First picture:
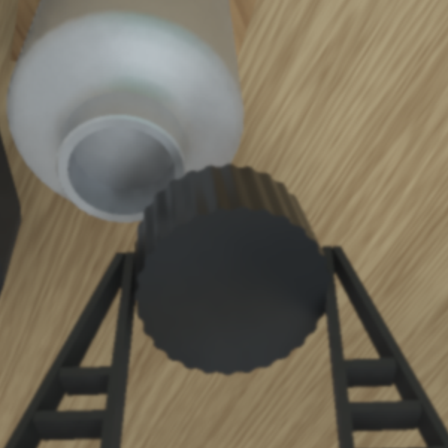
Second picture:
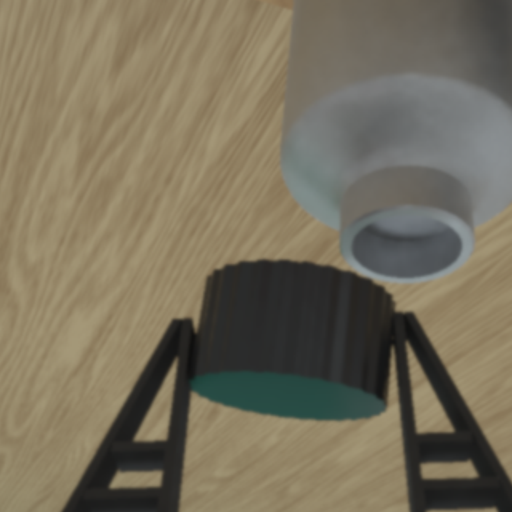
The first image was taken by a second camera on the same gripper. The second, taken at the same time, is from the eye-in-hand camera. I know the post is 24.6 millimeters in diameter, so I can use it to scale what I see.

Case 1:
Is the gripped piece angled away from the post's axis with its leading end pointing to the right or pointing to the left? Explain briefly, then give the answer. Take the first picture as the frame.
Leading end at [223, 244]
10 mm back along its center line: [229, 272]
If it were straight, that would be at [226, 282]
The difference has a component of 2.9 px to the right
At about 5.88 px/mm, that's 2.9 / 5.88 = 0.5 mm
Its tail end leans asin(0.5 / 10) = 3° that way, so its leading end points to the left
=> Left

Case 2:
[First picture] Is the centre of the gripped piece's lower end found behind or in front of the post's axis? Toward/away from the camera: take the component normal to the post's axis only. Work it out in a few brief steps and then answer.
The first picture: leading end at [223, 244], post at [121, 172]
The second picture: leading end at [300, 296], post at [406, 248]
Let g be the gap along the axis, d the offset away from the first picture's camera, and s the offset to the right in the first picture
s ≈ 18.9 mm
In the first picture it looks 10.8 mm out along the axis: 0.56 g + 0.82 d - 0.1 s = 10.8
In the second picture it looks 7.6 mm out along the axis: 0.82 g - 0.56 d - 0.1 s = 7.6
Solving: g = 15.1 mm, d = 5.2 mm
=> Behind

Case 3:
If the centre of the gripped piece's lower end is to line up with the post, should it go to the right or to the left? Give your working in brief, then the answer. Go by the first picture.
Leading end at [223, 244], post at [121, 172]
Gap along the axis ≈ 15.0 mm
Pushed straight on, it lands at [219, 196]
Its miss has a component of 98.2 px to the right
Scale that way ≈ 5.21 px/mm
Offset = 98.2 / 5.21 = 18.8 mm
=> Left

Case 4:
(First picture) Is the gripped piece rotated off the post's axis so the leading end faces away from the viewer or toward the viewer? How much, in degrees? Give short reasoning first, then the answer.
If it were straight, the gripped piece would be seen about 40° from end-on
It's seen about 29° from end-on
Its tail end leans 40 - 29 = 11° toward the viewer, so its leading end points away from the viewer
=> 11 deg away
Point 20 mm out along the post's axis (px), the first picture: [114, 239]
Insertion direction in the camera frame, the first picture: [-0.08, -0.61, 0.79]
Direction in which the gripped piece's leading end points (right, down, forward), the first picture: [-0.15, -0.44, 0.89]
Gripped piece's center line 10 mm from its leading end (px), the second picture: [293, 354]
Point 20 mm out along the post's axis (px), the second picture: [408, 346]
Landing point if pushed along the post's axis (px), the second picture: [305, 223]
